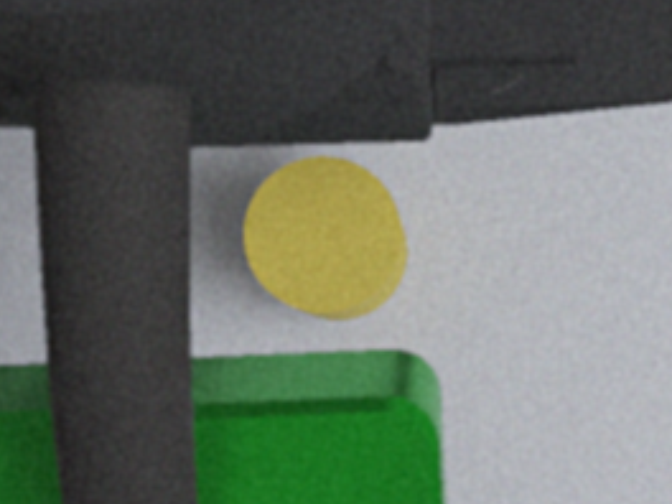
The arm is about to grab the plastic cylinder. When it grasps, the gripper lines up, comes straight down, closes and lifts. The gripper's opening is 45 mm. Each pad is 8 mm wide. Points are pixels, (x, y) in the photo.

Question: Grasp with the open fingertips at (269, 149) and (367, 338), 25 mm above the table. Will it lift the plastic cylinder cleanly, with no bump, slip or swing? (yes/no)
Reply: yes
